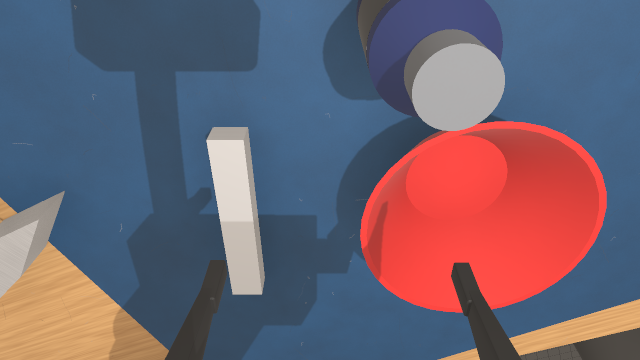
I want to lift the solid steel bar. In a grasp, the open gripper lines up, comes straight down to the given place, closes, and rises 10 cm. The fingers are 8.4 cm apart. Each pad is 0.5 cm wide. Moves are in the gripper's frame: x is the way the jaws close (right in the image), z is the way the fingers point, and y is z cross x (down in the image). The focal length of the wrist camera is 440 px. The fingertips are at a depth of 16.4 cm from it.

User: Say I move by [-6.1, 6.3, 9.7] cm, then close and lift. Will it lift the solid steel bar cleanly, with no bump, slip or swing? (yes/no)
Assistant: no

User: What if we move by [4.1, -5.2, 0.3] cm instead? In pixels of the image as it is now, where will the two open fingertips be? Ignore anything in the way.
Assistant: [338, 139] and [605, 141]

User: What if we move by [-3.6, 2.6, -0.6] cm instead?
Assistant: [139, 326] and [352, 328]

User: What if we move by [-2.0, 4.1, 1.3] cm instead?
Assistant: [197, 313] and [384, 315]

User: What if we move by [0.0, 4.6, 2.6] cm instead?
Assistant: [247, 300] and [422, 302]

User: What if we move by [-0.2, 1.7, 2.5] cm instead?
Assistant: [236, 254] and [426, 256]

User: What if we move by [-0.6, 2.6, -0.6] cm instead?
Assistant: [216, 326] and [430, 329]

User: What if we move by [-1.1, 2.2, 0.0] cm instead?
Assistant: [205, 306] and [416, 309]

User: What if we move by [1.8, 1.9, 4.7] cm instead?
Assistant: [286, 229] and [460, 231]
